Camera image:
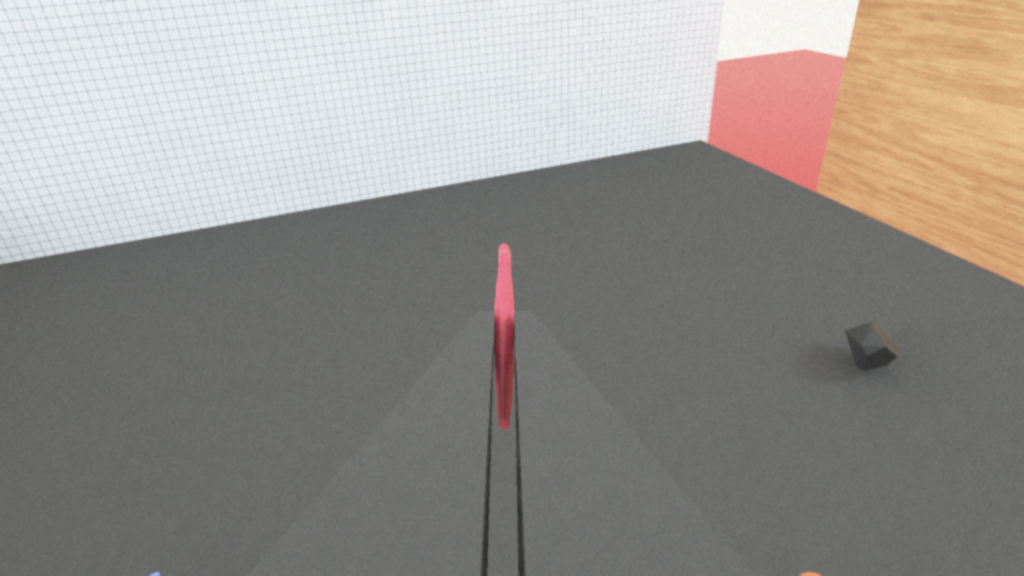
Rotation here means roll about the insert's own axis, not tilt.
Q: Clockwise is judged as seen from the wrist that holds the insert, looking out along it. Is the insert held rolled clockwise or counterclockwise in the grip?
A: Counterclockwise

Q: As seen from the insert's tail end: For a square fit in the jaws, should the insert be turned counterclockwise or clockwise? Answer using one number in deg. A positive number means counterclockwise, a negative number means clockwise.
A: -17

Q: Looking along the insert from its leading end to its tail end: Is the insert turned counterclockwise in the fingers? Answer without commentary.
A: No

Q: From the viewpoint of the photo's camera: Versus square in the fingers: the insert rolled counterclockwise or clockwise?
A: Counterclockwise
